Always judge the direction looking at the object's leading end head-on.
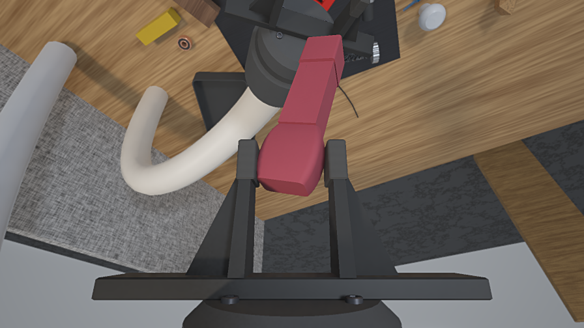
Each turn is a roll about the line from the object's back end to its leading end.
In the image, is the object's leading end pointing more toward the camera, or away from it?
Away
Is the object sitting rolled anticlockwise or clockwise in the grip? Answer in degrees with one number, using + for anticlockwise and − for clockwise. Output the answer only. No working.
-16
